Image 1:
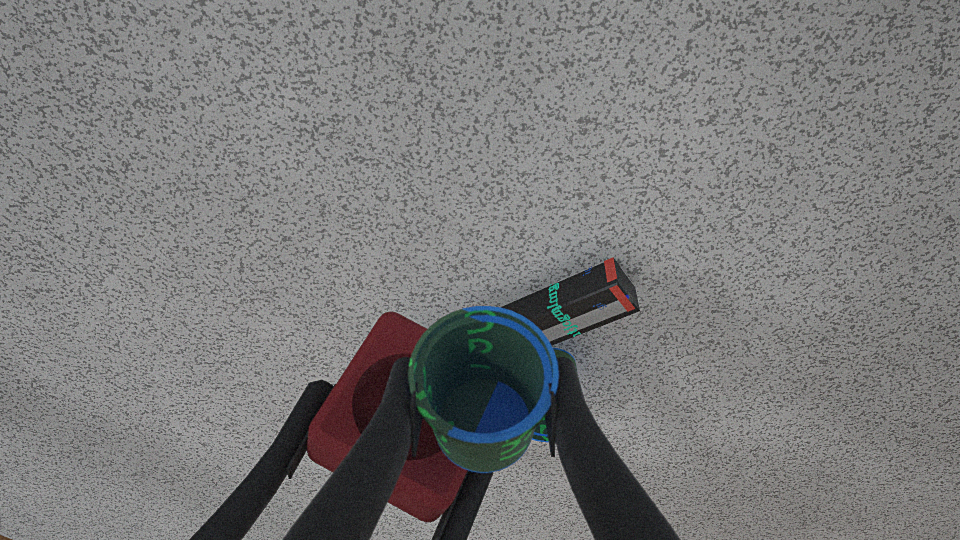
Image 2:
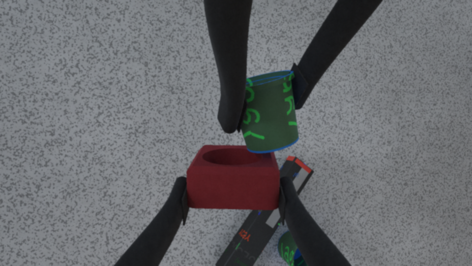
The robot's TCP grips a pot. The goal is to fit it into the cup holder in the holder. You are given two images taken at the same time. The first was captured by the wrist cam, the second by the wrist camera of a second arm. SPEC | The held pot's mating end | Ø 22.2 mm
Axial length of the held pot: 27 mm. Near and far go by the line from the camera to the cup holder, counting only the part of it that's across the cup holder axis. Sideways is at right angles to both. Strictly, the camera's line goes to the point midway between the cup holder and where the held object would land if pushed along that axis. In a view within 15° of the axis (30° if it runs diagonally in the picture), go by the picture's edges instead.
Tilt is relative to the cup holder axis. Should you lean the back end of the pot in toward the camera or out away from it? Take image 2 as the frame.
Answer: away

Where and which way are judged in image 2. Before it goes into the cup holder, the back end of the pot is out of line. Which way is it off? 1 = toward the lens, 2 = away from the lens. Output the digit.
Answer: 1

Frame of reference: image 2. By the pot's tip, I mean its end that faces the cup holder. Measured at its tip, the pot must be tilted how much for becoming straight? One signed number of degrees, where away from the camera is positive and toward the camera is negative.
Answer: -5°

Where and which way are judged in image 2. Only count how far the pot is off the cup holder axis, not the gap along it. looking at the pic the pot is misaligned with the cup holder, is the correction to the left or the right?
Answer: to the left

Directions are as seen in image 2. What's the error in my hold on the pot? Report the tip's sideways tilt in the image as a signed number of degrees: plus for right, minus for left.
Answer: 14°

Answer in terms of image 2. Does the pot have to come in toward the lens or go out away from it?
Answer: in

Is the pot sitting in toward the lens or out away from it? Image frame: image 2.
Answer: out
